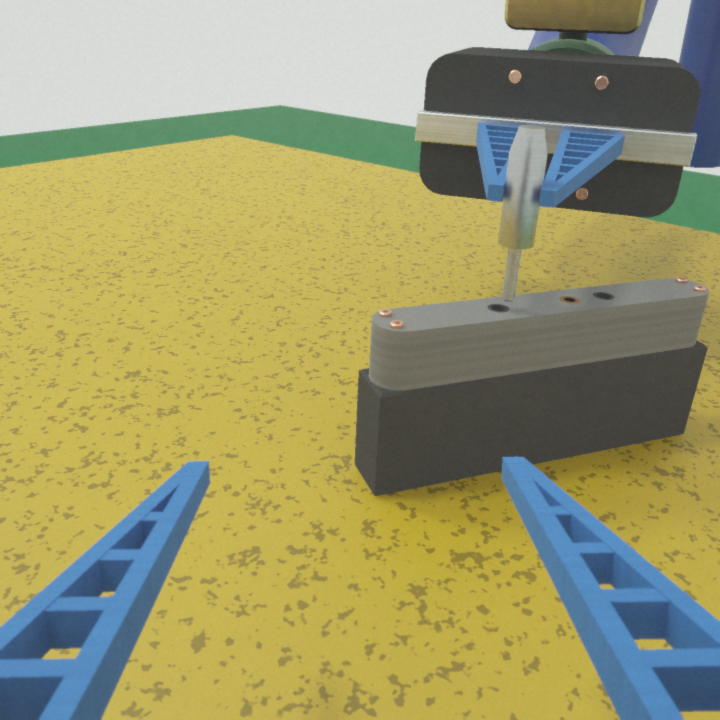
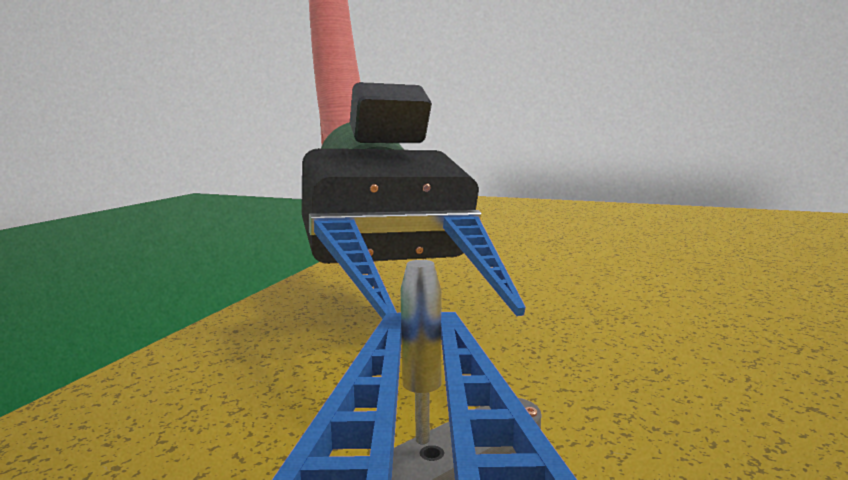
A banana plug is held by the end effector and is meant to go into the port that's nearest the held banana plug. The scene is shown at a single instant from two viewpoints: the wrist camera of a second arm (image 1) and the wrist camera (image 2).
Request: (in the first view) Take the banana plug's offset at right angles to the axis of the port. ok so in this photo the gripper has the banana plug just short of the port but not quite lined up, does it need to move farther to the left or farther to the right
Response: farther to the left
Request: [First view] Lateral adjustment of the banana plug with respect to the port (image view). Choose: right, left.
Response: Left
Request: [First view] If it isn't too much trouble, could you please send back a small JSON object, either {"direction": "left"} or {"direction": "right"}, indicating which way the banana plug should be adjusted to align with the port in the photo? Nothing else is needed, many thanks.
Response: {"direction": "left"}
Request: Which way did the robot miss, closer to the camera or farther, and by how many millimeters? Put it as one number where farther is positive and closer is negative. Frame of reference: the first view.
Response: -0.7 mm
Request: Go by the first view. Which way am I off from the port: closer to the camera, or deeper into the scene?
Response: Closer to the camera.
